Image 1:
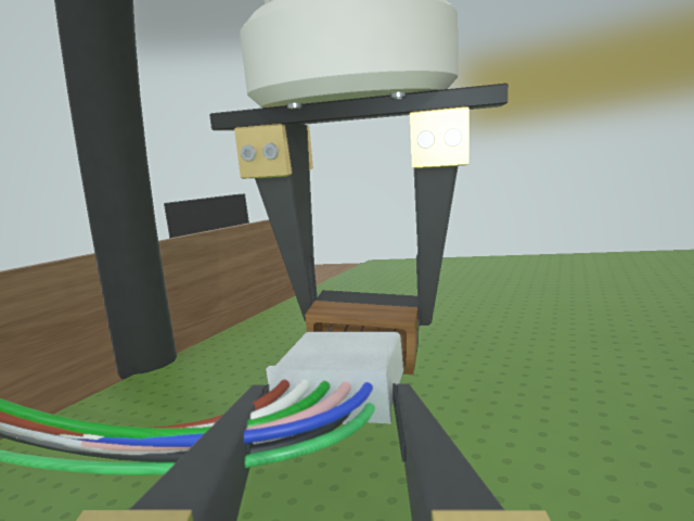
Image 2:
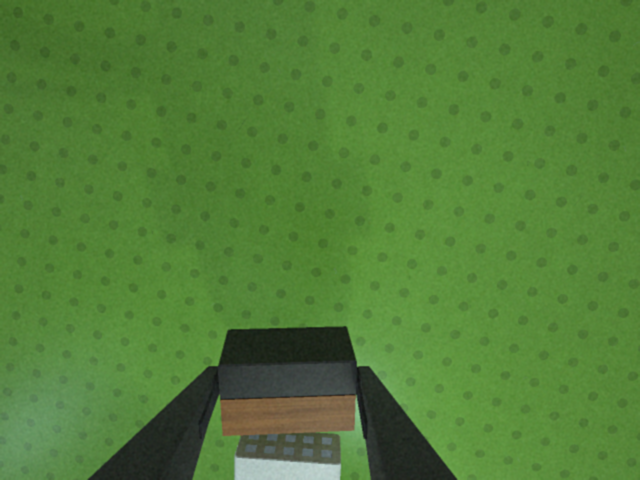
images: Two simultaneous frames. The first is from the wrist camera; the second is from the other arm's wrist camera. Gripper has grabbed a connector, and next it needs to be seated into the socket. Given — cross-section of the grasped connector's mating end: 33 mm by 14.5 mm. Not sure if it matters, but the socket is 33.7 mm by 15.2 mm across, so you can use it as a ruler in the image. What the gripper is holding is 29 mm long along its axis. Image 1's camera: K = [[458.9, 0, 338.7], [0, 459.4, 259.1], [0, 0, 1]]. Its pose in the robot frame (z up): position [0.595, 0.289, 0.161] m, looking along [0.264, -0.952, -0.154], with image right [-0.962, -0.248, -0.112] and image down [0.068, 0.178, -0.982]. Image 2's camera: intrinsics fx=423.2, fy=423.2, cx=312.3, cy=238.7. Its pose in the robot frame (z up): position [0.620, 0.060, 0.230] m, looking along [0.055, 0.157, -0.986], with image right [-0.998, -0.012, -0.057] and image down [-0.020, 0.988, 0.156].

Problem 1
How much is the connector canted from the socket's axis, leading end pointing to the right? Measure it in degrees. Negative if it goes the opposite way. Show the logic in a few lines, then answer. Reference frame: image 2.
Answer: Leading end at (289, 444)
10 mm back along its center line: (288, 471)
If it were straight, that would be at (289, 469)
The difference has a component of 1.5 px to the left
At about 3.06 px/mm, that's 1.5 / 3.06 = 0.5 mm
Its rear end leans asin(0.5 / 10) = 3° that way, so its leading end points to the right
Final answer: +3
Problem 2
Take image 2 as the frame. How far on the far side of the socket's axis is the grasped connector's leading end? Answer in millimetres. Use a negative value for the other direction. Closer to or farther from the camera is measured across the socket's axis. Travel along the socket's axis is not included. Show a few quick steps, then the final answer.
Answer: Image 2: leading end at (289, 444), socket at (288, 409)
Image 1: leading end at (352, 352), socket at (359, 344)
Let g be the gap along the axis, d the offset away from image 2's camera, and s the offset to the right in image 2
s ≈ 0.0 mm
In image 2 it looks 10.4 mm out along the axis: 0.78 g - 0.63 d = 10.4
In image 1 it looks 3.2 mm out along the axis: 0.52 g + 0.81 d - 0.29 s = 3.2
Solving: g = 10.9 mm, d = -3.0 mm
Final answer: -3.0
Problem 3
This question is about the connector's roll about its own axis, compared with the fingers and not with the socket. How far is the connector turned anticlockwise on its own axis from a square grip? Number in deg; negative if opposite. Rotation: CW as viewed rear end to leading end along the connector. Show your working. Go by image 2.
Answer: Across its leading end, its midline runs from (238, 441) to (340, 448)
Square in the fingers, that would run from (237, 444) to (340, 445)
So it's rolled about 5° anticlockwise
Final answer: +5
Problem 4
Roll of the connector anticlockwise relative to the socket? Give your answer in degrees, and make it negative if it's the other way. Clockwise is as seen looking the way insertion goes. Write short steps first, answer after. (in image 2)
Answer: Across its leading end, its midline runs from (238, 441) to (340, 448)
Matched to the socket, that would run from (237, 444) to (340, 444)
So it's rolled about 6° anticlockwise
Final answer: +6
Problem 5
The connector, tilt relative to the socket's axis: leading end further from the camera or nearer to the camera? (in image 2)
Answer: Further
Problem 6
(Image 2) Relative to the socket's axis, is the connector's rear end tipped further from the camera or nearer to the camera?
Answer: Nearer
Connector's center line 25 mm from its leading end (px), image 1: (330, 388)
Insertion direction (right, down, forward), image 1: [0.23, -0.32, 0.92]
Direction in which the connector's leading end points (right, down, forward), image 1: [0.28, -0.22, 0.93]
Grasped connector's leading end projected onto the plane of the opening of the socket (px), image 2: (289, 416)
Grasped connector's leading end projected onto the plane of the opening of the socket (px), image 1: (359, 337)
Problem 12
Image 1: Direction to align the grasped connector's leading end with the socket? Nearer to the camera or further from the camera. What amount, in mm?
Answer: Further, 2.9 mm
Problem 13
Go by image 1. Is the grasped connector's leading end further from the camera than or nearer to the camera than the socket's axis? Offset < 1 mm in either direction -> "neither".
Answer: Nearer
